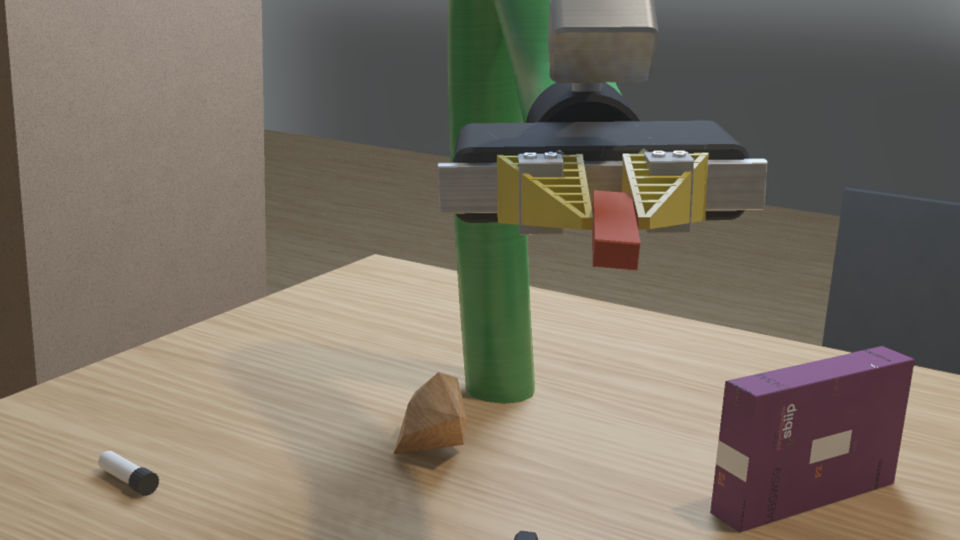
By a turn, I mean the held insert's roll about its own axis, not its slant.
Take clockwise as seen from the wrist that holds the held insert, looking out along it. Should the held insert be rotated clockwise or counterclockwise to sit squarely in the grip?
Clockwise
